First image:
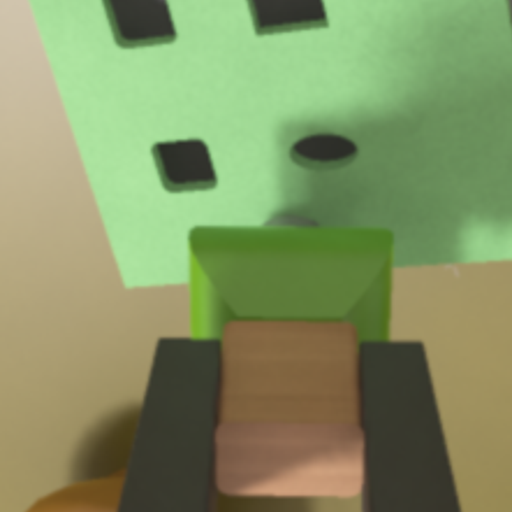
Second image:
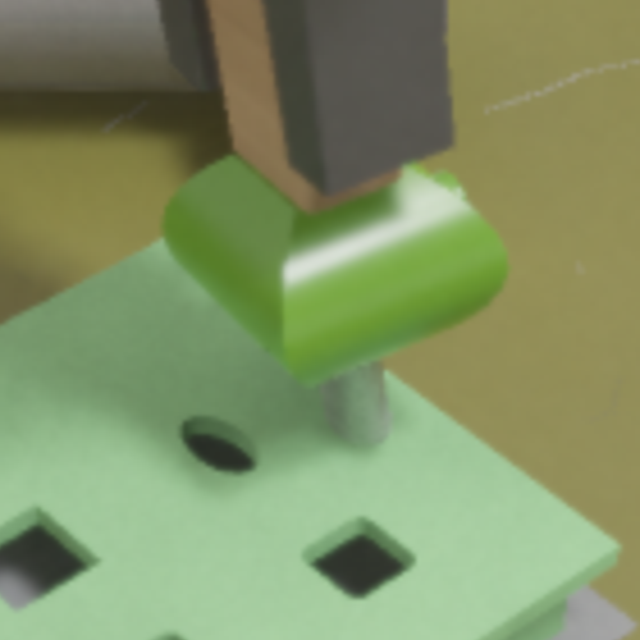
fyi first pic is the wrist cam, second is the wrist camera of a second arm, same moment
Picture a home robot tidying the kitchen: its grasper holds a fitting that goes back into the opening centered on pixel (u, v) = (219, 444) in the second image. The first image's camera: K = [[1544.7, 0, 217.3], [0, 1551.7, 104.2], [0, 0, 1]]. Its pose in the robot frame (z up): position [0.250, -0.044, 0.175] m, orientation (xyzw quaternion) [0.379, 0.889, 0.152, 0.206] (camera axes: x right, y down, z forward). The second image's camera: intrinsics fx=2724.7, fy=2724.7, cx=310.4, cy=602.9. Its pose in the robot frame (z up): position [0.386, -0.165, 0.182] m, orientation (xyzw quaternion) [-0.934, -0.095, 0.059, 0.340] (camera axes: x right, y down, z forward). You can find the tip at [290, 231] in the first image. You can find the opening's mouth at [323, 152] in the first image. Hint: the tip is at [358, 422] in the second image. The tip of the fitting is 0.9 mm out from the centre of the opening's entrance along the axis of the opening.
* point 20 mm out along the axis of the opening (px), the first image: [291, 247]
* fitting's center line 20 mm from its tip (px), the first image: [290, 323]
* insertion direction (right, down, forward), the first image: [0.23, -0.50, 0.84]
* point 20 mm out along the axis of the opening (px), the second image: [217, 265]
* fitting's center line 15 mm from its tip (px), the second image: [335, 277]
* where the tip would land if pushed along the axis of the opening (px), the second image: [358, 429]
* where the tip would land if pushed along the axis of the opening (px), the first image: [292, 227]
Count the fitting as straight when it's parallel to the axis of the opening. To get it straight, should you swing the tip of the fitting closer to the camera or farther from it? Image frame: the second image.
farther
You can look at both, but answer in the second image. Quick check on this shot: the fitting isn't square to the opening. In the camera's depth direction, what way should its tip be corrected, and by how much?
Away from the camera, 8°
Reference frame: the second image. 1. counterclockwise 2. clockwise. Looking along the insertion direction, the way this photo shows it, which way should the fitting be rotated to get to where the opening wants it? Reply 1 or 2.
1
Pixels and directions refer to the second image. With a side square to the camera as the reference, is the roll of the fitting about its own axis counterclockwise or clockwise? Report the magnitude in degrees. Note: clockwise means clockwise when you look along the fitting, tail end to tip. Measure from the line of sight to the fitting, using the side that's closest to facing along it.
24 degrees counterclockwise
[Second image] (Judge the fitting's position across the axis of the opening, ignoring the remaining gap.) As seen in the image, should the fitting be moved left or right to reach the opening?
Left
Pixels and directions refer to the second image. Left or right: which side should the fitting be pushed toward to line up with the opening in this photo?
left
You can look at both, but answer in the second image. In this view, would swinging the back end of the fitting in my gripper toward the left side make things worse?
Yes
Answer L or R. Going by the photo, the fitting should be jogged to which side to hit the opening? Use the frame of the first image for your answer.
R
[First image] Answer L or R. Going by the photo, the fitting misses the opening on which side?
L
